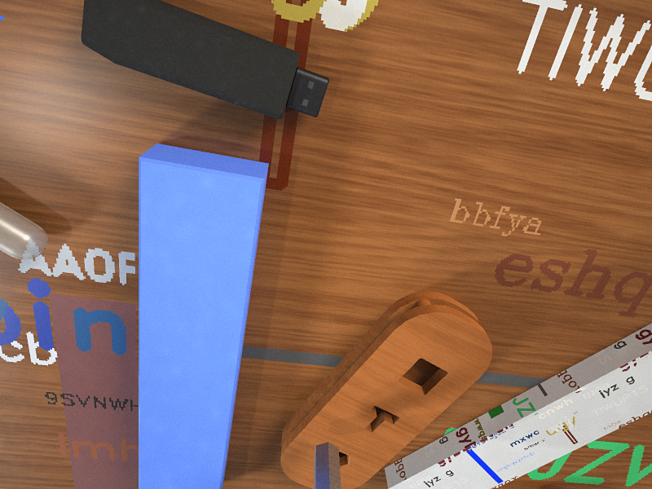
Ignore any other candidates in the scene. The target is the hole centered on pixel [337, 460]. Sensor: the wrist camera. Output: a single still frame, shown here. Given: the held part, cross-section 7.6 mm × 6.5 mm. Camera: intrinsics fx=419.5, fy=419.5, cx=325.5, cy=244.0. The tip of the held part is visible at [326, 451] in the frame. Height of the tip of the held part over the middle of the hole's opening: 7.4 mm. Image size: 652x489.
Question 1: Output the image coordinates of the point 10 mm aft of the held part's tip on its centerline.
[327, 484]
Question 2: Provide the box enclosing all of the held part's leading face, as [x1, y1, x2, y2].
[314, 442, 338, 460]
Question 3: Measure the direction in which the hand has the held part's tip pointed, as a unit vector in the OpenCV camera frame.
[-0.02, -0.42, 0.91]
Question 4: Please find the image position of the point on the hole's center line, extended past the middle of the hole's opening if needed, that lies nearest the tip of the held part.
[339, 483]
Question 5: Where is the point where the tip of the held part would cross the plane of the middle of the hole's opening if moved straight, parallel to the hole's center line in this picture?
[325, 429]
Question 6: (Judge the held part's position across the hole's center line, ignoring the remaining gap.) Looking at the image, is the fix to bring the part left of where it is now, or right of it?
The fix is to bring it right.
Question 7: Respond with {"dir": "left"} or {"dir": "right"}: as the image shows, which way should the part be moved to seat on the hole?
{"dir": "right"}
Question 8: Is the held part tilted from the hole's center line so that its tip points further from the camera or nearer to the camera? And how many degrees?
Further, 2°
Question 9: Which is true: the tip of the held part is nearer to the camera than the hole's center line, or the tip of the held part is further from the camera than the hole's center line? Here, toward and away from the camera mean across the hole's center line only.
Nearer
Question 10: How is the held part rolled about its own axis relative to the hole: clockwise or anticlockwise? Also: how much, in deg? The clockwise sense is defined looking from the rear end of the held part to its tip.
Clockwise, 4°
